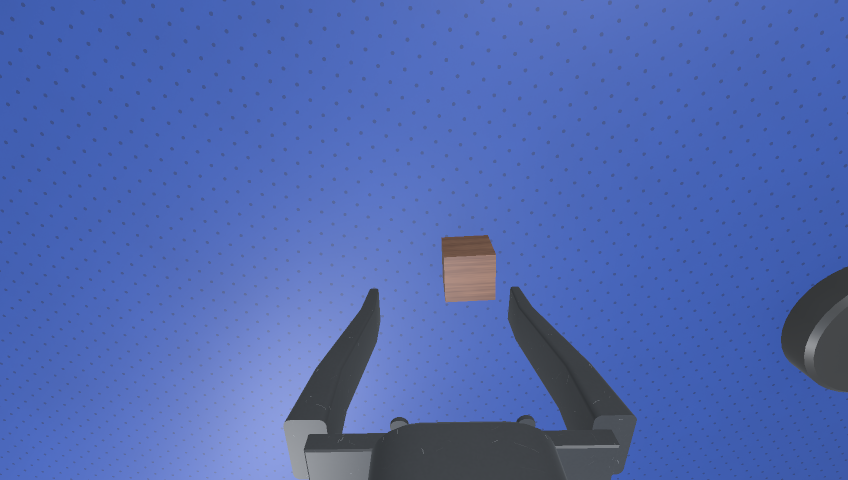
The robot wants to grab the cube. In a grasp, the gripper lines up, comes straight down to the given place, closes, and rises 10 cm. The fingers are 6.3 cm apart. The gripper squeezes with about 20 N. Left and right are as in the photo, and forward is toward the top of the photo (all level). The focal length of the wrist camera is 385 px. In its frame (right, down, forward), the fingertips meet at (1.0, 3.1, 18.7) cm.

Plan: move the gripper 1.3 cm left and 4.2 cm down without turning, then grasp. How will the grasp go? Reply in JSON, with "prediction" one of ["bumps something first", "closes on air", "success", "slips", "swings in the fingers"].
{"prediction": "bumps something first"}
